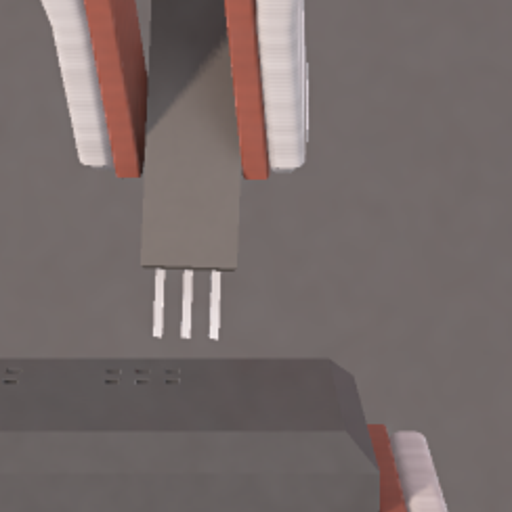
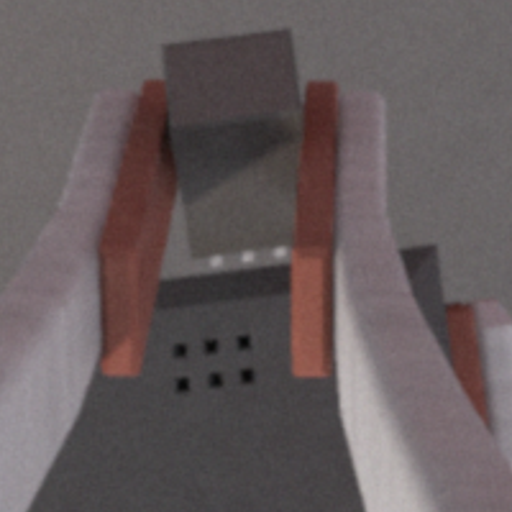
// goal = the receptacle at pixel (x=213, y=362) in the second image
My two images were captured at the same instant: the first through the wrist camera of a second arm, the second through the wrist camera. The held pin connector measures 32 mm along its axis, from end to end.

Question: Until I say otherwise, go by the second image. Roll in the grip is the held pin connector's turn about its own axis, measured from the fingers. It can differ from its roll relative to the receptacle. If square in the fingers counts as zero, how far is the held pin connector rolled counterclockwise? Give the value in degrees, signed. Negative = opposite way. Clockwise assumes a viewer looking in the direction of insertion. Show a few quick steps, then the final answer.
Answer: Across its leading end, its midline runs from [209, 245] to [283, 235]
Square in the fingers, that would run from [209, 240] to [283, 241]
So it's rolled about 9° counterclockwise
Answer: 9

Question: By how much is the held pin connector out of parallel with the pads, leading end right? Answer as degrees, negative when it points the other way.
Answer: -1

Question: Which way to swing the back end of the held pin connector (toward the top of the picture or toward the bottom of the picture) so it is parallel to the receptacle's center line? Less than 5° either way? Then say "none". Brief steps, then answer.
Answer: Leading end at [246, 240]
30 mm back along its center line: [232, 92]
If it were straight, that would be at [226, 205]
The difference has a component of 114.8 px toward the top of the picture
At about 15.49 px/mm, that's 114.8 / 15.49 = 7.4 mm
Its back end leans asin(7.4 / 30) = 14° that way, so its leading end points toward the bottom of the picture
Answer: down

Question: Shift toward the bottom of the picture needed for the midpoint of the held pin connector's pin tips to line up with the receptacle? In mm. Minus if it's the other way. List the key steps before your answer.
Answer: Leading end at [246, 240], receptacle at [213, 362]
Gap along the axis ≈ 0.6 mm
Pushed straight in, it lands at [246, 241]
Its miss has a component of 121.1 px toward the top of the picture
Scale that way ≈ 13.15 px/mm
Offset = 121.1 / 13.15 = 9.2 mm
Answer: 9.2

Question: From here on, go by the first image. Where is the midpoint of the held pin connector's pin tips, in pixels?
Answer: [185, 336]

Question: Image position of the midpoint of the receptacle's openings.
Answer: [142, 375]

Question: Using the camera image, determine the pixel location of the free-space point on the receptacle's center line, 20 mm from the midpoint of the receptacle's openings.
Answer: [140, 146]

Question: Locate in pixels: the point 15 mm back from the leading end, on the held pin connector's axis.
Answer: [192, 172]

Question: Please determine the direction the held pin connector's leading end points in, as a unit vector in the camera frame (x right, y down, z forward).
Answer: [-0.04, 1.00, -0.07]

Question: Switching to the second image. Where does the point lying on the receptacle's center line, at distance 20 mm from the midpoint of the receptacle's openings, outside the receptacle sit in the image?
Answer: [196, 357]

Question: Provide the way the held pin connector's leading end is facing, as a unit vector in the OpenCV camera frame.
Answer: [-0.02, 0.54, 0.84]

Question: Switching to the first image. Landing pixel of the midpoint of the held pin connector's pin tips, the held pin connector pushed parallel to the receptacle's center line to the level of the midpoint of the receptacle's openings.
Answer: [185, 343]

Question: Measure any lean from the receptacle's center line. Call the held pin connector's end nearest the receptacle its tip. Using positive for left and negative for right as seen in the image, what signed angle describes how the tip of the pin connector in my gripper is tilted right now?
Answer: 3°

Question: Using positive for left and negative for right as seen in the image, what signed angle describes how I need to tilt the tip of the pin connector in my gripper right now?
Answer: -3°

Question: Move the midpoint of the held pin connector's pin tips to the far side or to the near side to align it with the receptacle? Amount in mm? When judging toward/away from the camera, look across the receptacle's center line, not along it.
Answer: 8.7 mm to the near side
